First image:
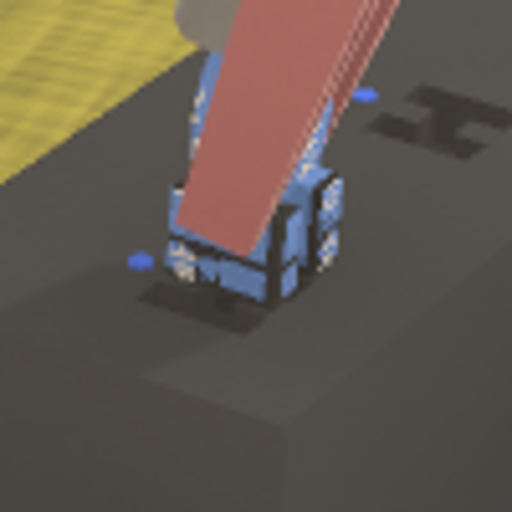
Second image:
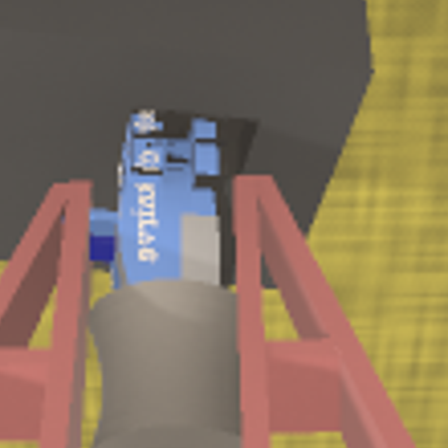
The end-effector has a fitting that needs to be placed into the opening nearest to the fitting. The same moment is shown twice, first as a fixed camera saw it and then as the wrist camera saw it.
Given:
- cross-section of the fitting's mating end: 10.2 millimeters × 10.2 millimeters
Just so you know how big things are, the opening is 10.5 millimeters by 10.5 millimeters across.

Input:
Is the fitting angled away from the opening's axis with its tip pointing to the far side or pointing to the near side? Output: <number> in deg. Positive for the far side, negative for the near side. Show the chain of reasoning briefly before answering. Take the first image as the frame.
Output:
Tip at (251, 269)
10 mm back along its center line: (259, 163)
If it were straight, that would be at (254, 162)
The difference has a component of 1.2 px to the near side
At about 5.79 px/mm, that's 1.2 / 5.79 = 0.2 mm
Its tail end leans asin(0.2 / 10) = 1° that way, so its tip points to the far side
So: 1
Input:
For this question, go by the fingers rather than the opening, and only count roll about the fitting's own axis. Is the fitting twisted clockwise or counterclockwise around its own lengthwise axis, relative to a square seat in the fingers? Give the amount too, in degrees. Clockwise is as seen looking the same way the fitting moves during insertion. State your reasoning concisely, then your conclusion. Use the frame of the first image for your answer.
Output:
Across its tip, its midline runs from (200, 252) to (302, 287)
Square in the fingers, that would run from (195, 257) to (307, 282)
So it's rolled about 12° clockwise
So: Clockwise, 12°
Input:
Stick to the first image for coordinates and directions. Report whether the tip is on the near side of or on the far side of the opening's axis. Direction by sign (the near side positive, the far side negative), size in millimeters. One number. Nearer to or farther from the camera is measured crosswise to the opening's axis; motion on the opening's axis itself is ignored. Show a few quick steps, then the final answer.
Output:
The first image: tip at (251, 269), opening at (223, 291)
The second image: tip at (170, 142), opening at (203, 145)
Let g be the gap along the axis, d the offset away from the first image's camera, and s the offset to the right in the first image
s ≈ 2.2 mm
In the first image it looks 1.8 mm out along the axis: 0.87 g + 0.49 d = 1.8
In the second image it looks -3.6 mm across the axis (right is positive): -0.95 d - 0.31 s = -3.6
Solving: g = 0.3 mm, d = 3.1 mm
So: -3.1
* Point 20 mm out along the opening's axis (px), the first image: (229, 71)
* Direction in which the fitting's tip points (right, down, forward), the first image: [-0.04, 0.84, 0.54]
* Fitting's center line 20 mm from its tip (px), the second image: (174, 292)
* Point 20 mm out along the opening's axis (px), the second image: (208, 299)
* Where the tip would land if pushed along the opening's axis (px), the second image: (170, 139)
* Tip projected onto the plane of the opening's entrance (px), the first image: (251, 273)
